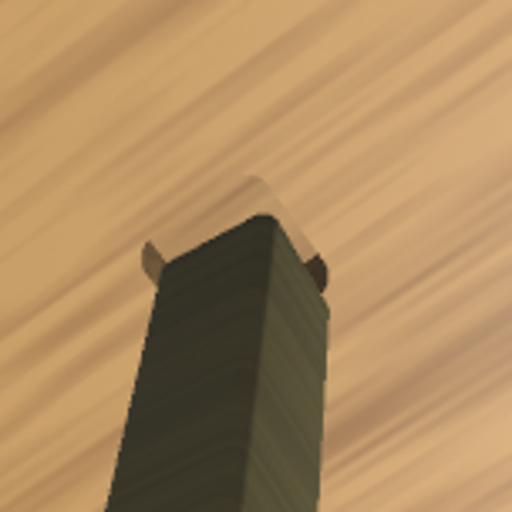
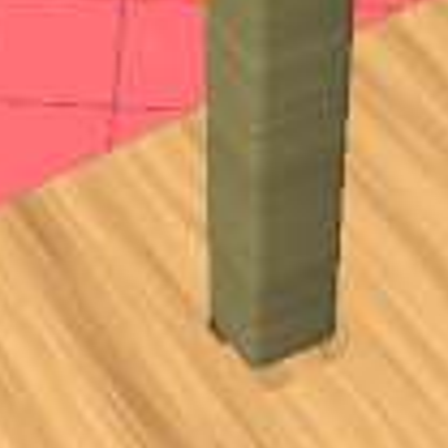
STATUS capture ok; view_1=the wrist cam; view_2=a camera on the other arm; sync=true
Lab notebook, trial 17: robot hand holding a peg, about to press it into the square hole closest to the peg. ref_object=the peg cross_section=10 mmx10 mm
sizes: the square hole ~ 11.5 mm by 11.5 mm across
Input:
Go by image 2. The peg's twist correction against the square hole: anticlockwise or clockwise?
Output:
The twist correction is anticlockwise.

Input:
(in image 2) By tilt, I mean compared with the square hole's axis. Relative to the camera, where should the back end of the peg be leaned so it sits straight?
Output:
Toward the camera

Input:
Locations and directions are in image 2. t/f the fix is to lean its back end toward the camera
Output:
true

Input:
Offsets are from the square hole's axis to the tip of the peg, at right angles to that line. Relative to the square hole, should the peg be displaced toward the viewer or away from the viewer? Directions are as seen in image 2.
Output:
Away from the viewer

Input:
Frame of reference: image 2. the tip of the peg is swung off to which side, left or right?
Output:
right

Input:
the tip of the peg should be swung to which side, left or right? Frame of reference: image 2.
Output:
left

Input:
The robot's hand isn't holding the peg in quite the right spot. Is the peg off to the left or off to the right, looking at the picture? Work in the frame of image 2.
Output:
It's off to the left.
